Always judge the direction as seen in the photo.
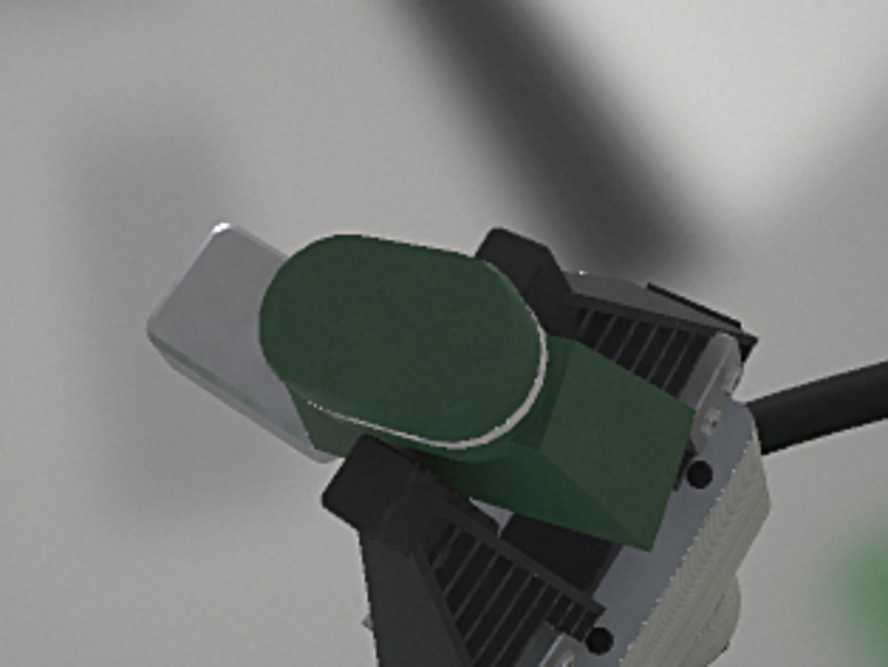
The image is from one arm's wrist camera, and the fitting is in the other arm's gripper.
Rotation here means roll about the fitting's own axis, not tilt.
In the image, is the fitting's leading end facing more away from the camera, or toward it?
toward

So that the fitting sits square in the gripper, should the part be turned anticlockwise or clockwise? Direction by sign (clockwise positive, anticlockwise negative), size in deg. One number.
+13
